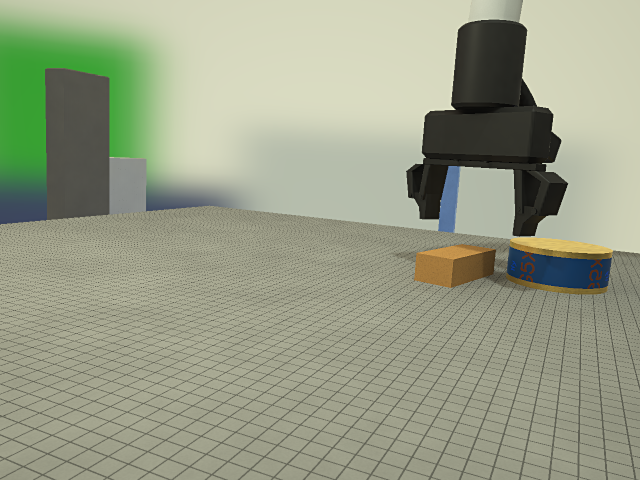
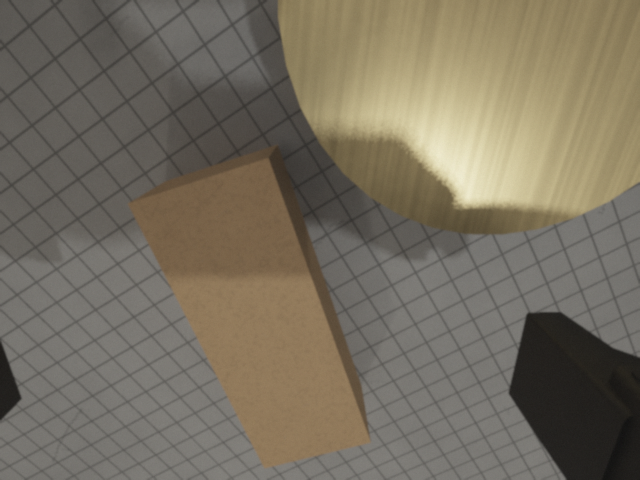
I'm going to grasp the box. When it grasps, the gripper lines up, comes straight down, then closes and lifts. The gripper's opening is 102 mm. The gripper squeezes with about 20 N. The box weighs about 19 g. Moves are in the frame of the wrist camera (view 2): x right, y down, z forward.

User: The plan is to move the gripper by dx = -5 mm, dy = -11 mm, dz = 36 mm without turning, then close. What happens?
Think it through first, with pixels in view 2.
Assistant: Open fingertips: (89, 283) and (436, 281)
Their height above the table: 9 mm
Way in: clear.
The fingers overlap it by 15 mm from their tips.
Width at the pads: 41 mm
Once gripped, the pads press on it head-on.
Weight: about 19 g
Center of mass: (270, 315), 10 mm horizontally from the middle of where it's gripped
The pads can hold that.
Answer: It's held firmly, and lifts cleanly.

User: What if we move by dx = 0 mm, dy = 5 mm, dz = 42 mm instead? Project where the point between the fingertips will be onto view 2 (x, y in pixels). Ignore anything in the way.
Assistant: (285, 333)

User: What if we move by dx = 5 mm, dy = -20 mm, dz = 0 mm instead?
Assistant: (290, 259)
